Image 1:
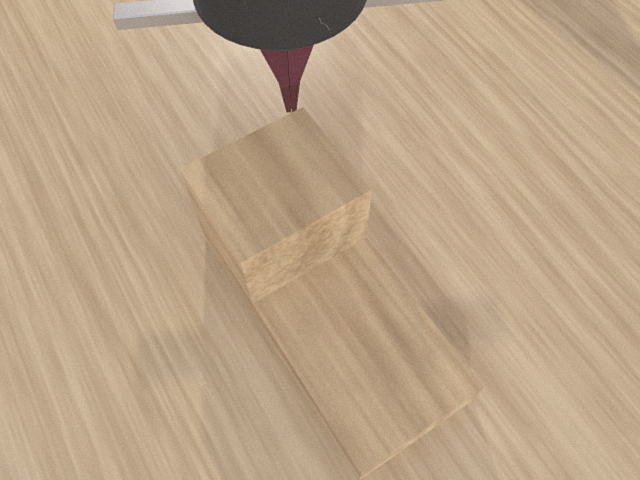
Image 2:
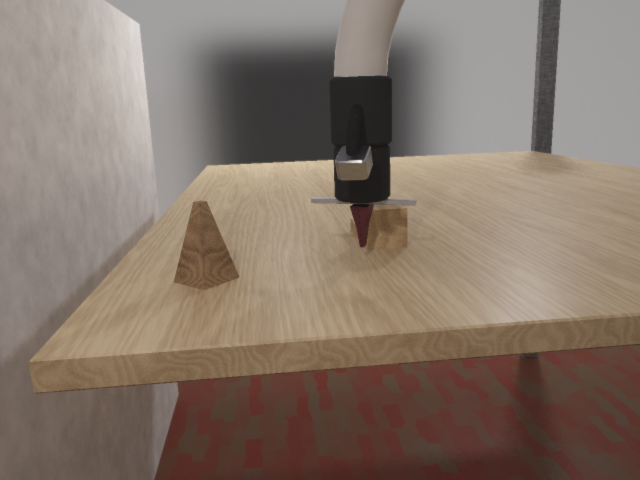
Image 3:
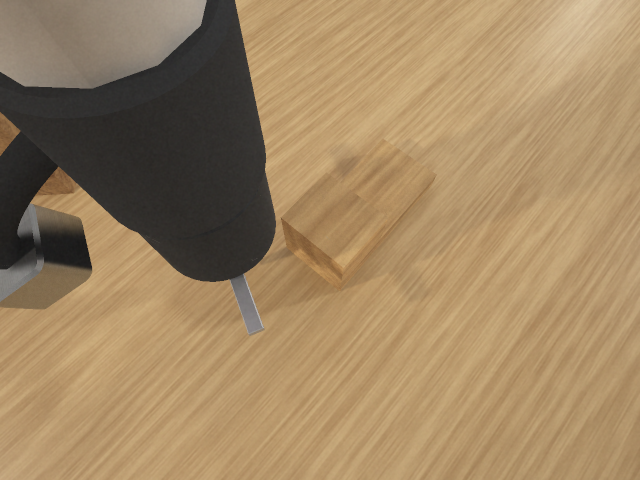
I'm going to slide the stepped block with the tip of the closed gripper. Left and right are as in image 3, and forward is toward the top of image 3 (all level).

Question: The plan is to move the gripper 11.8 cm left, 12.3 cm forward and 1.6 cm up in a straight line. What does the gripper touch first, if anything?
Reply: Nothing
